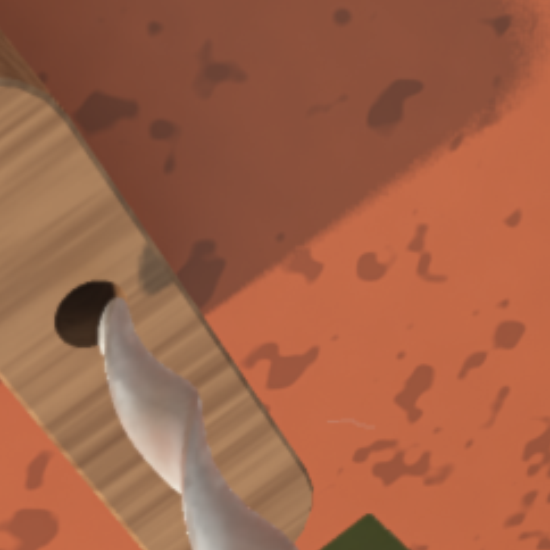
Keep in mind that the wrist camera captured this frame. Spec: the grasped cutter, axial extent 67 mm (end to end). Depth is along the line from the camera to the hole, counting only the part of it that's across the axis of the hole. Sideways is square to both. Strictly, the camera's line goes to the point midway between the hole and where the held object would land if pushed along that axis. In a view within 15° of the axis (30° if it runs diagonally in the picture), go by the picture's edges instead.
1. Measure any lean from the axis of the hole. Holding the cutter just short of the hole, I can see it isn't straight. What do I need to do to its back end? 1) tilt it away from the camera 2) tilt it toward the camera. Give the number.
1
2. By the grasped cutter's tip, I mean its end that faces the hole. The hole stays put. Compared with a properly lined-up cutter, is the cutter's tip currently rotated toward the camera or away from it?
The tip is rotated 2° away from the camera.
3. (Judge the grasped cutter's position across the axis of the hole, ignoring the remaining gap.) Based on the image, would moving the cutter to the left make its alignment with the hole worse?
No
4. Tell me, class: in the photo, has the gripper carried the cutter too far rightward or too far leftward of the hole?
It has carried it too far rightward.
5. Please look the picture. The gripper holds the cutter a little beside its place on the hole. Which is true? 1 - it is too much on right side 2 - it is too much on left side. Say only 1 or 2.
1
